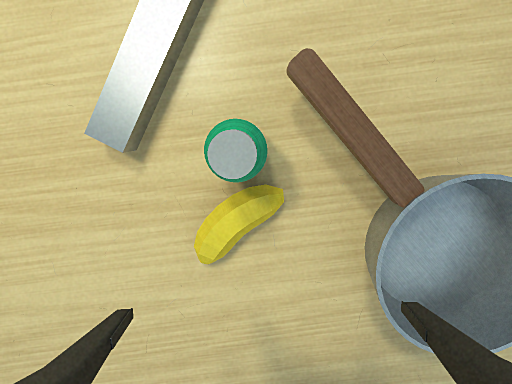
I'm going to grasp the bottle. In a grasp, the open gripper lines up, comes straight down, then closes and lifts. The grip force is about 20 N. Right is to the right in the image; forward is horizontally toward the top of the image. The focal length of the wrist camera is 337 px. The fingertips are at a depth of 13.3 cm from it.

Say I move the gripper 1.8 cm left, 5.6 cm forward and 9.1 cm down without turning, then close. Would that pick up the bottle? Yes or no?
Yes
